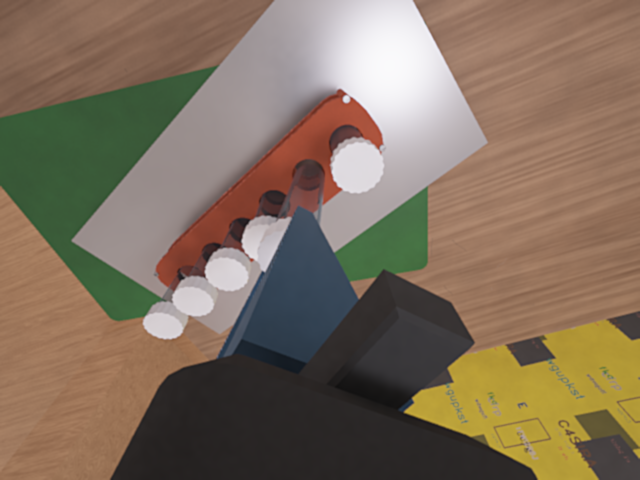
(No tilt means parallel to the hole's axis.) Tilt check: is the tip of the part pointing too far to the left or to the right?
right
